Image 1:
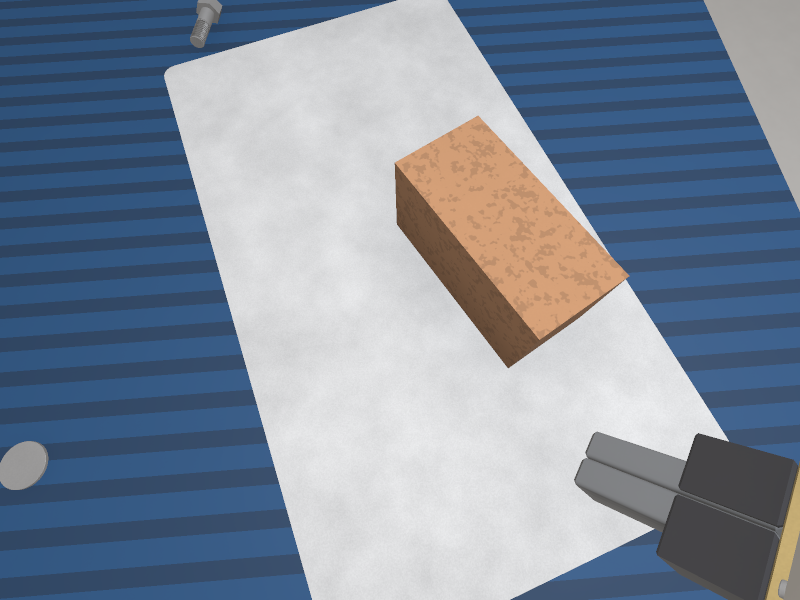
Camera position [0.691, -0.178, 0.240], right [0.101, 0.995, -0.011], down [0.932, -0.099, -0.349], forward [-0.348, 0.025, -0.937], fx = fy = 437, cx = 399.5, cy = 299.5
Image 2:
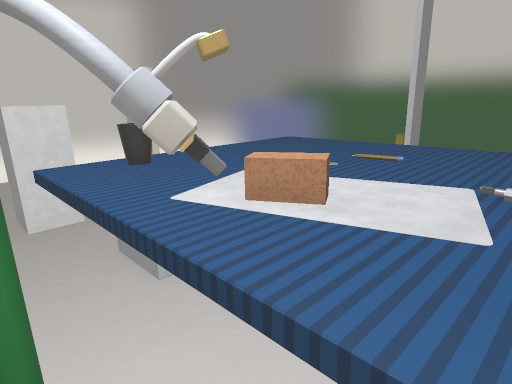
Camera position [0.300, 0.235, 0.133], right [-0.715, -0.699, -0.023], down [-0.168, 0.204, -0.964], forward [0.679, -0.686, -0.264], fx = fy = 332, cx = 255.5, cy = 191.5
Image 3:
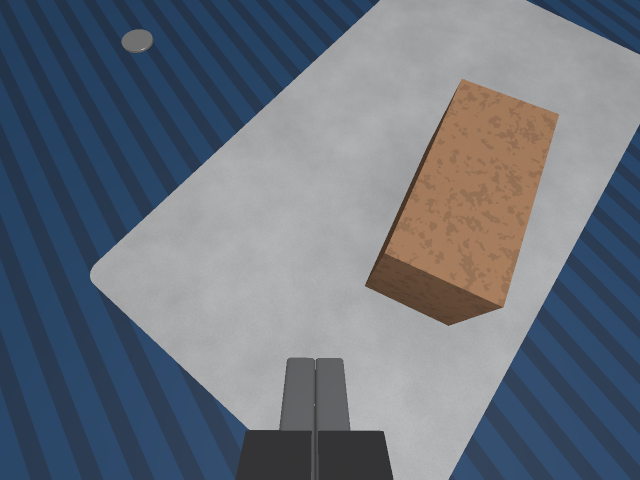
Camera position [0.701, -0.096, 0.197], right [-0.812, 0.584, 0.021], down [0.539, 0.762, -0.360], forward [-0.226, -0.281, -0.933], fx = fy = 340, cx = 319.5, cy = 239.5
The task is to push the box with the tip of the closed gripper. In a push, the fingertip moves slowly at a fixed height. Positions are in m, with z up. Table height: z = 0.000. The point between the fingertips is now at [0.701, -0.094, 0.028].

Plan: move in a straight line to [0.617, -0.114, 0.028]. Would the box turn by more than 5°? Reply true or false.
false

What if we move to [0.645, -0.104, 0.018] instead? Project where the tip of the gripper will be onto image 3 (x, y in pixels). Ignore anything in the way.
[388, 293]

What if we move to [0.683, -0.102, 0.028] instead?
[335, 337]

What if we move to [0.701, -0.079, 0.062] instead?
[338, 411]

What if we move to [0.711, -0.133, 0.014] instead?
[255, 322]
